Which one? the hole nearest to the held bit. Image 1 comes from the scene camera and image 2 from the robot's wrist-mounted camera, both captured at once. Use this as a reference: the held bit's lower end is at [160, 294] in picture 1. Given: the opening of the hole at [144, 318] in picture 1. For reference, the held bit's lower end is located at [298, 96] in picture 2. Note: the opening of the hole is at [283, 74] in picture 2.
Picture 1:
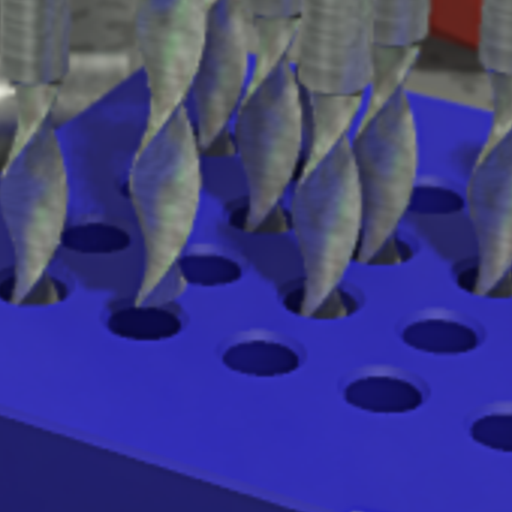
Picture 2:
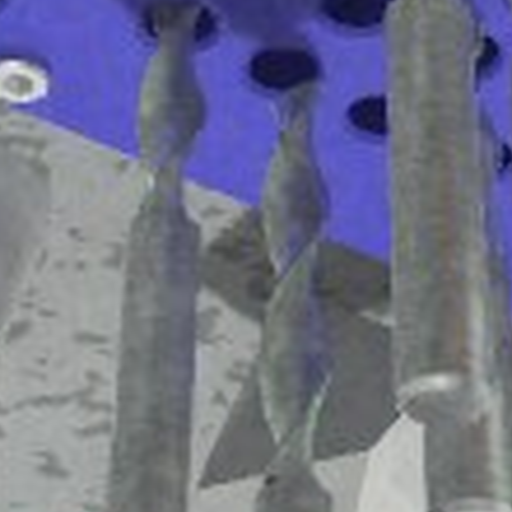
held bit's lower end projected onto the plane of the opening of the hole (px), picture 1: [159, 318]
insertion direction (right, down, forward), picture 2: [0.03, -0.74, 0.68]
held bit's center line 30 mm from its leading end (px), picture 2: [294, 432]
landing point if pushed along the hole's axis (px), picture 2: [298, 75]
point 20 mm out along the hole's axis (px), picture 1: [151, 91]
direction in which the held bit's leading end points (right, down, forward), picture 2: [0.03, -0.74, 0.68]
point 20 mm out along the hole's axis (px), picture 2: [279, 284]

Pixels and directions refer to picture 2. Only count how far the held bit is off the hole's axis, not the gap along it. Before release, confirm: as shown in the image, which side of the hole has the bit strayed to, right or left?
Right

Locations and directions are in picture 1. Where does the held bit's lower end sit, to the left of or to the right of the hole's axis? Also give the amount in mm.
right, 1.2 mm

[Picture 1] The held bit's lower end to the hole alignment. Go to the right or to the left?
left
